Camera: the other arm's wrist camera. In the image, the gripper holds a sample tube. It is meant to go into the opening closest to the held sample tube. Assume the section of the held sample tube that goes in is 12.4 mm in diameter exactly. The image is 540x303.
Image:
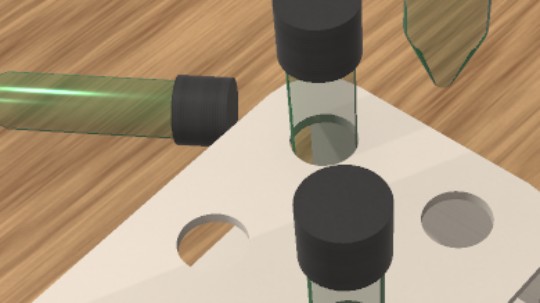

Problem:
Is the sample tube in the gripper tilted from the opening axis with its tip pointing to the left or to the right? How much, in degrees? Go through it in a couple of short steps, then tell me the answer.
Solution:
Tip at (443,80)
10 mm back along its center line: (445,31)
If it were straight, that would be at (446,30)
The difference has a component of 0.3 px to the left
At about 6.88 px/mm, that's 0.3 / 6.88 = 0.0 mm
Its rear end leans asin(0.0 / 10) = 0° that way
Answer: 0°

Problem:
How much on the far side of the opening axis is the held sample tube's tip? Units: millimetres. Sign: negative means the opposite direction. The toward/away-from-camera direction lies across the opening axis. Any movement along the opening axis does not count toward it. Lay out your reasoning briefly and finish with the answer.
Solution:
Tip at (443,80), opening at (457,219)
Gap along the axis ≈ 37.6 mm
Pushed straight in, it lands at (433,234)
Its miss has a component of 16.8 px nearer to the camera
Scale that way ≈ 4.39 px/mm
Offset = 16.8 / 4.39 = 3.8 mm
Answer: -3.8

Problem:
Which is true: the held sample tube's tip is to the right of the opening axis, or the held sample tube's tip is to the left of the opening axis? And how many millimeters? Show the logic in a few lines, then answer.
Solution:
Tip at (443,80), opening at (457,219)
Gap along the axis ≈ 37.6 mm
Pushed straight in, it lands at (433,234)
Its miss has a component of 22.4 px to the left
Scale that way ≈ 5.62 px/mm
Offset = 22.4 / 5.62 = 4.0 mm
Answer: left, 4.0 mm

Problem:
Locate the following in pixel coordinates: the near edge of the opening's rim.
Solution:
(455,248)

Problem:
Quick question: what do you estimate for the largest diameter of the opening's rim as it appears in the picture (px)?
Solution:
73 px

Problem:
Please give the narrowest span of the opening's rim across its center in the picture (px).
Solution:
57 px

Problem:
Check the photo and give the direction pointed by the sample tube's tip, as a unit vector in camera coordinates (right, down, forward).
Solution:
[0.04, 0.52, 0.86]

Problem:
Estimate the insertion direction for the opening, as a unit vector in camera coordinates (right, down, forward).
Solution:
[0.03, 0.53, 0.85]

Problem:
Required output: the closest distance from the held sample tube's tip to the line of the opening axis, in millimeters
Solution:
5.5 mm
